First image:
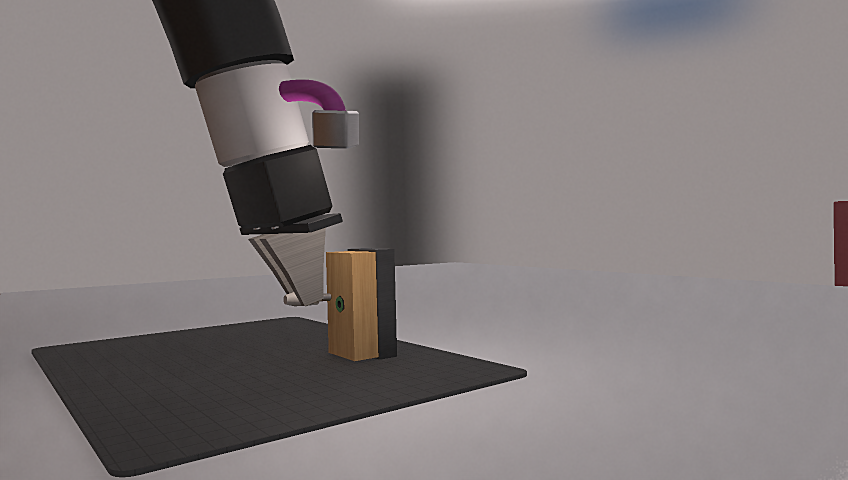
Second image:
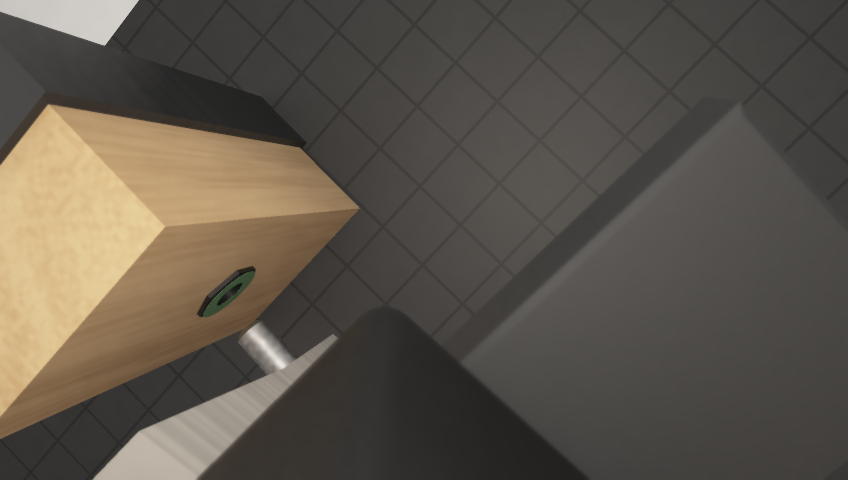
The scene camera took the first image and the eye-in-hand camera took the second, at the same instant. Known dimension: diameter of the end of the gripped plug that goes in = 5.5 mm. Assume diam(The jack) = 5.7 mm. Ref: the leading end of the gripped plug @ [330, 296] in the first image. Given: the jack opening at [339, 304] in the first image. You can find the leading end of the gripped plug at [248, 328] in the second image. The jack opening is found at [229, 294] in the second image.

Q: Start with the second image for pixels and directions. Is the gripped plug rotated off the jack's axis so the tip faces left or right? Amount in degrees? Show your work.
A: Tip at [248, 328]
10 mm back along its center line: [288, 372]
If it were straight, that would be at [289, 371]
The difference has a component of 1.7 px left
At about 6.34 px/mm, that's 1.7 / 6.34 = 0.3 mm
Its rear end leans asin(0.3 / 10) = 2° that way, so its tip points right
Answer: Right, 2 degrees

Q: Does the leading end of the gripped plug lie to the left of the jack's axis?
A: Yes

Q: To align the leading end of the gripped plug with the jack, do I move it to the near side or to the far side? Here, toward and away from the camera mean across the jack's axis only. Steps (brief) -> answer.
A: The second image: tip at [248, 328], jack at [229, 294]
The first image: tip at [330, 296], jack at [339, 304]
Let g be the gap along the axis, d the offset away from the second image's camera, and s the offset to the right in the second image
s ≈ -1.6 mm
In the second image it looks 6.2 mm out along the axis: 0.98 g + 0.22 d = 6.2
In the first image it looks -6.0 mm across the axis (down is positive): 0.82 d + 0.57 s = -6.0
Solving: g = 7.7 mm, d = -6.2 mm
Answer: Far side
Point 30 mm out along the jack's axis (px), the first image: [301, 308]
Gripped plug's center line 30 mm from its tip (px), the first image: [292, 299]
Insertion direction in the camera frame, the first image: [0.80, -0.03, 0.59]
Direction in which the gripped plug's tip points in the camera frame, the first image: [0.81, 0.00, 0.58]
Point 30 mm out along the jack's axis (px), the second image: [347, 418]
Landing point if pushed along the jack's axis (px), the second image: [216, 294]
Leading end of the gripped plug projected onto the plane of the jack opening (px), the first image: [339, 296]

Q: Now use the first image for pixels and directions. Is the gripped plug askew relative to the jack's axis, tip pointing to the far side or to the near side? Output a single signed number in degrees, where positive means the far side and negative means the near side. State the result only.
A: -1
